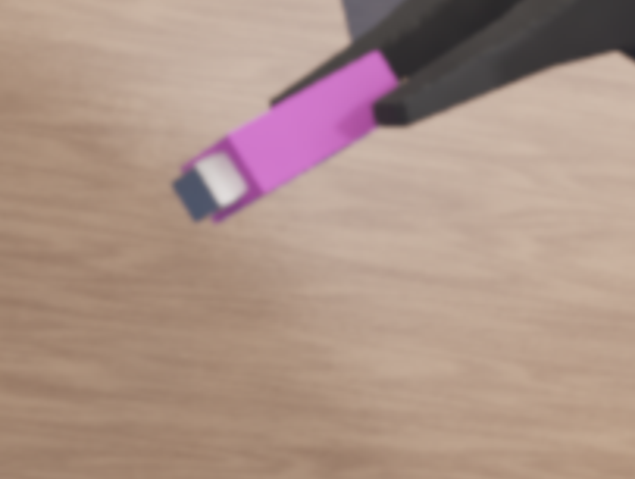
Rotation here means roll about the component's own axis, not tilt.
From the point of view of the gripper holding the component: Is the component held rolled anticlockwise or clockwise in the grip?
Clockwise
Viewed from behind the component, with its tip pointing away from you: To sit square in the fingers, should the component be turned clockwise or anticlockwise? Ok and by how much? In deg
Anticlockwise, 25.9°
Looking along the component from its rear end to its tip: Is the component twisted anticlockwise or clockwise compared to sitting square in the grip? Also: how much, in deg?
Clockwise, 25.9°
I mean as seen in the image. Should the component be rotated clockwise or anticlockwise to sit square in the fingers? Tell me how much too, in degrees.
Clockwise, 25.9°
